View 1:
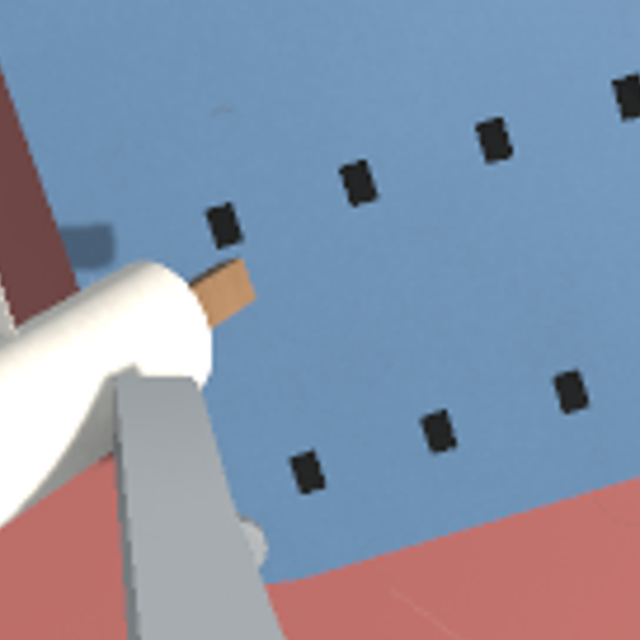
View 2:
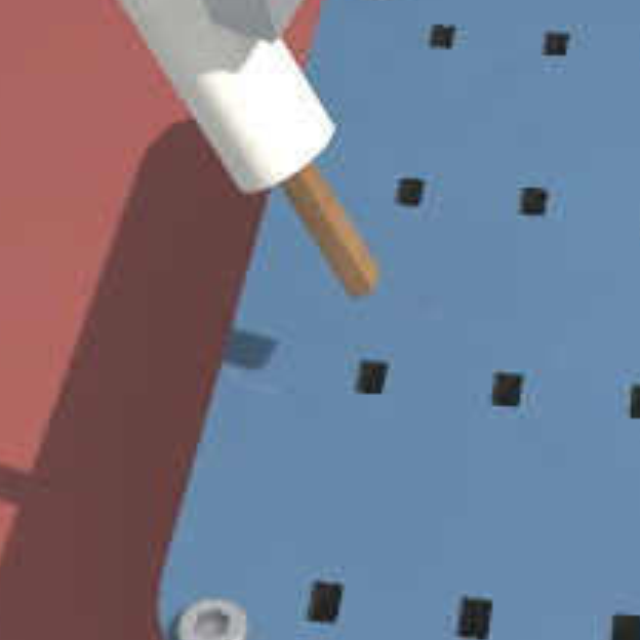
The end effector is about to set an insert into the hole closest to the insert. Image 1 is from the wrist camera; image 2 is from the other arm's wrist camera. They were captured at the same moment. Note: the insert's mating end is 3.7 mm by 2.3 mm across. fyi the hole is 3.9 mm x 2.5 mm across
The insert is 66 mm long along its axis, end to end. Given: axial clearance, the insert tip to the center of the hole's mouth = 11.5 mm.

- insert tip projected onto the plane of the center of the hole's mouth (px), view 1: x=223, y=225
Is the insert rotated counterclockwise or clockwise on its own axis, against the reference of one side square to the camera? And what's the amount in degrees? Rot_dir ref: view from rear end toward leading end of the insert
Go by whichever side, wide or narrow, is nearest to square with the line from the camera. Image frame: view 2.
clockwise, 22 degrees
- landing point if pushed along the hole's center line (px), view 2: x=370, y=376
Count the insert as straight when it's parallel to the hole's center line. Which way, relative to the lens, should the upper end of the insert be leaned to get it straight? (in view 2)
Toward the lens
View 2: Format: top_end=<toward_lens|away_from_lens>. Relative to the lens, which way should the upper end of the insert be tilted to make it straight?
top_end=toward_lens
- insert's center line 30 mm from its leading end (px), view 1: x=43, y=402
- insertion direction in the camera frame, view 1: [0.00, -0.23, 0.97]
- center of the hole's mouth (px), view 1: x=224, y=225
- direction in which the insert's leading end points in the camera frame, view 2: [0.50, 0.78, 0.39]
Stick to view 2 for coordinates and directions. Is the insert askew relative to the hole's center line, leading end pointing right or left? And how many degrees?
right, 27 degrees
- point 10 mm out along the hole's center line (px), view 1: x=237, y=273
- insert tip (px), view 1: x=238, y=280
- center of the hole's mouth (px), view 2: x=371, y=377
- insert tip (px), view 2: x=366, y=285
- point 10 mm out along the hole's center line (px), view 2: x=367, y=298
